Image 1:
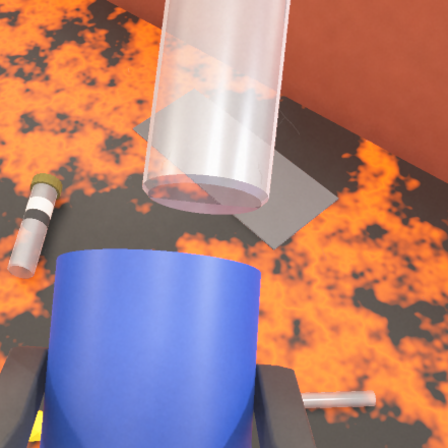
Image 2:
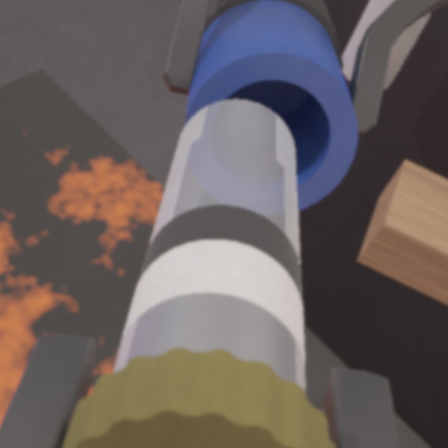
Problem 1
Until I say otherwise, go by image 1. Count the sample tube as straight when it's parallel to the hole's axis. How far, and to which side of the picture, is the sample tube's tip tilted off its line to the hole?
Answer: 3° to the left
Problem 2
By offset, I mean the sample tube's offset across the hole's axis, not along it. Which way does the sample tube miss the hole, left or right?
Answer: right
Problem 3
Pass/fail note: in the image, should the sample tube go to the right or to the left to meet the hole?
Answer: To the left
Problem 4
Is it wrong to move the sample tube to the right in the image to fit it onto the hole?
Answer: Yes
